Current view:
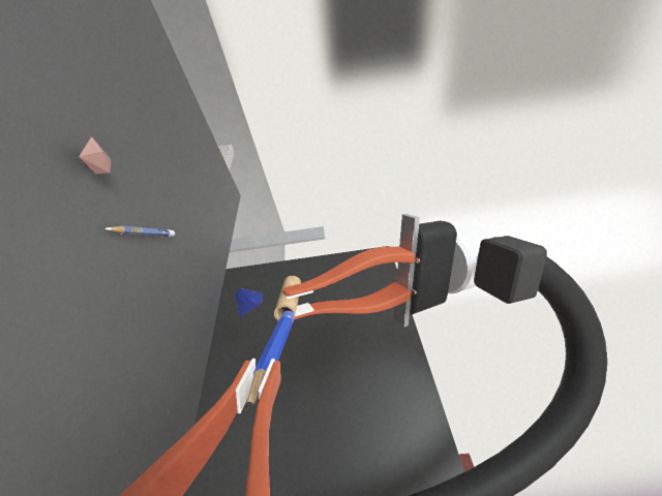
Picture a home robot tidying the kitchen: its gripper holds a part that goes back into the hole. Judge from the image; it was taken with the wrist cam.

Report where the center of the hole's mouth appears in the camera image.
[284, 314]
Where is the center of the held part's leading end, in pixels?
[288, 316]
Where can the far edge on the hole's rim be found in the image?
[283, 319]
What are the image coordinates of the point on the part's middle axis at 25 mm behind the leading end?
[280, 334]
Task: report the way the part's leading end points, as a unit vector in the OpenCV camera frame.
[0.03, -0.18, 0.98]
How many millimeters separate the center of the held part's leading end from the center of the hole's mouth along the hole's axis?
2.1 mm
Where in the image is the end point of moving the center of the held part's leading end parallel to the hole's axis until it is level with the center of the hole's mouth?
[288, 314]
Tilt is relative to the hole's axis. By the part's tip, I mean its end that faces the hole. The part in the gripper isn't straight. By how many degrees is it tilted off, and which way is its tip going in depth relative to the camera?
7°, tip away from the camera
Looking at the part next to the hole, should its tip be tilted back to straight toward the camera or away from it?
Its tip should be tilted back toward the camera.
